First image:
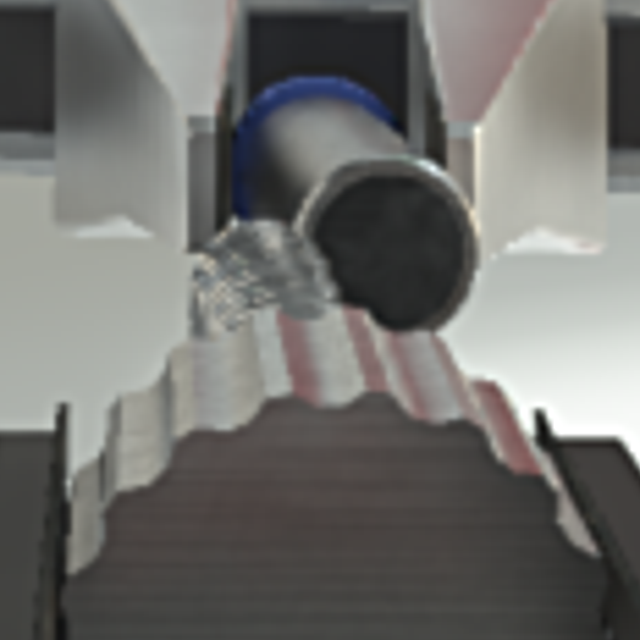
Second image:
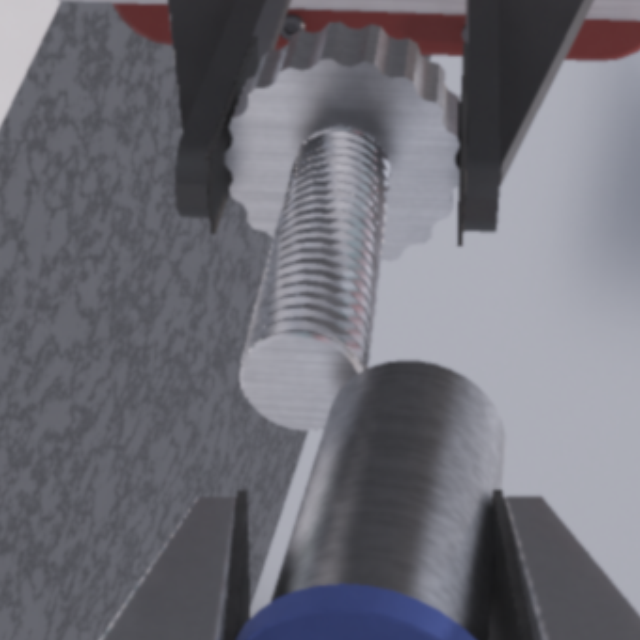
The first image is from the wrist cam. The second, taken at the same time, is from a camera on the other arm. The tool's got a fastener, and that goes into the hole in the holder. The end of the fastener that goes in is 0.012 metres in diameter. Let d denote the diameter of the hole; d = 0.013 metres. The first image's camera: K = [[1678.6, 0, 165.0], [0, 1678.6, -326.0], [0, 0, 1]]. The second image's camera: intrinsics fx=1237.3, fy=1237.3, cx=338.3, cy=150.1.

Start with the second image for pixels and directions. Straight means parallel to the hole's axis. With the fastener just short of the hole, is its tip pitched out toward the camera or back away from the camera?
Back away from the camera
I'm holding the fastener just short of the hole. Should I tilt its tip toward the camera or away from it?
Toward the camera.
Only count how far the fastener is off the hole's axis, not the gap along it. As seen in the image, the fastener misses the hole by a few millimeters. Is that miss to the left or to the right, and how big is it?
To the left, 11.2 mm
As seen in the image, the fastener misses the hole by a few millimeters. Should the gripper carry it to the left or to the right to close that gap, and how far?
To the right, 11.2 mm
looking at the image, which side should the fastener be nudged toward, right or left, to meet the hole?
right
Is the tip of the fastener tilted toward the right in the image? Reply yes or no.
yes
